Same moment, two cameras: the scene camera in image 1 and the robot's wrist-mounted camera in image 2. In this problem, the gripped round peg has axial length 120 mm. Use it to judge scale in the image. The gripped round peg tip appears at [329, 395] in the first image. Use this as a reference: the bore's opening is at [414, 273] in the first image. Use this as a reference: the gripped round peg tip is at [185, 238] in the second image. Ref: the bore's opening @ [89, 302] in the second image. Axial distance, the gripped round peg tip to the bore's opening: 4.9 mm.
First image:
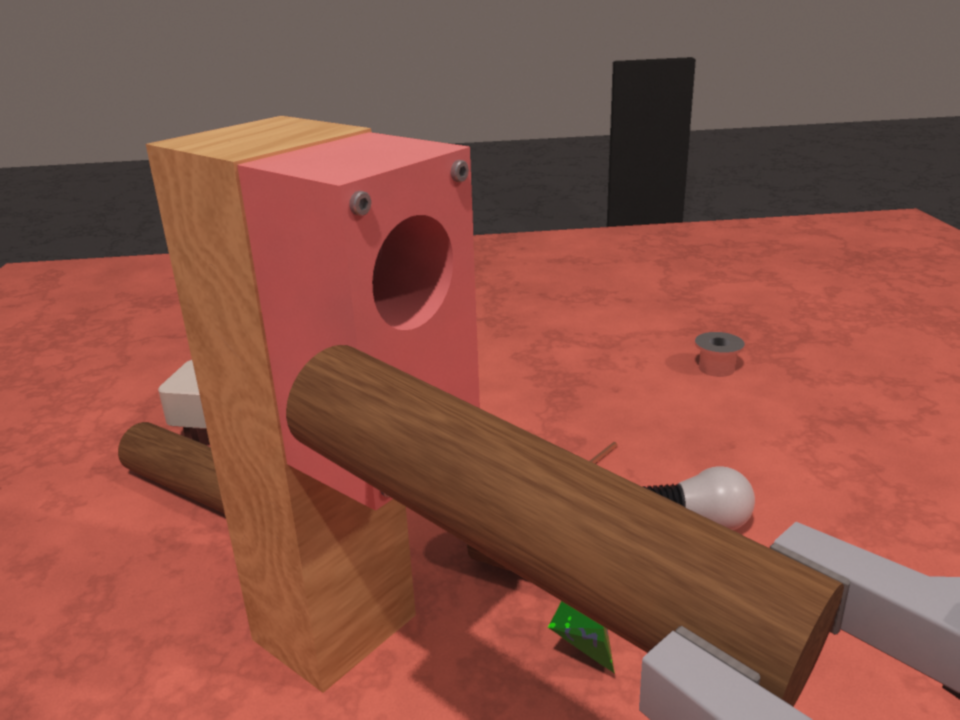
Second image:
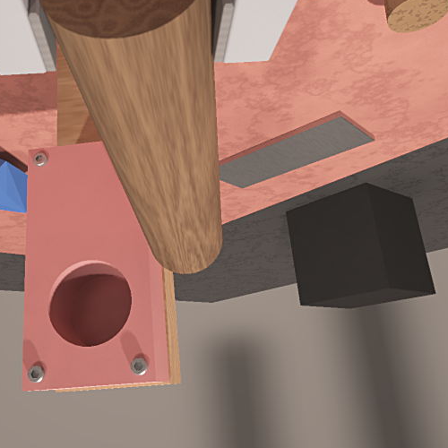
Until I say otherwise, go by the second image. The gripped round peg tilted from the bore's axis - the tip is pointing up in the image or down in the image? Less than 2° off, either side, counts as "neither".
down
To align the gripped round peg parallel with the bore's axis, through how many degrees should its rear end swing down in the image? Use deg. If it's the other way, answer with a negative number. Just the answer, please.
5
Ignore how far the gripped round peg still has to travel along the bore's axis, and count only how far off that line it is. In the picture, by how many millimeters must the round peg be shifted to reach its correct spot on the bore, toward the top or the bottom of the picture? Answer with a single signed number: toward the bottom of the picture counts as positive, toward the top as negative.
+22 mm
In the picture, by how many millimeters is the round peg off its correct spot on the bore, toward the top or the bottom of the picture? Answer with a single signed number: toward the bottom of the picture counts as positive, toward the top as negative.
-22 mm
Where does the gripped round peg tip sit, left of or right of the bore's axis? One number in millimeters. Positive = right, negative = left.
37
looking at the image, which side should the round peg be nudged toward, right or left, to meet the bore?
left
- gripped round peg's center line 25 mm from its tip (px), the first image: [401, 434]
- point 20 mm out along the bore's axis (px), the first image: [471, 288]
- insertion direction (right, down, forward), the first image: [-0.77, -0.26, 0.58]
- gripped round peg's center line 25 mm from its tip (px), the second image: [179, 212]
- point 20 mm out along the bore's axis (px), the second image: [73, 293]
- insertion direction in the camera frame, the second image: [0.12, 0.33, 0.94]
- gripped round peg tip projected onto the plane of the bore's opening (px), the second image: [186, 242]
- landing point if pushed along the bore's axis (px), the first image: [316, 390]
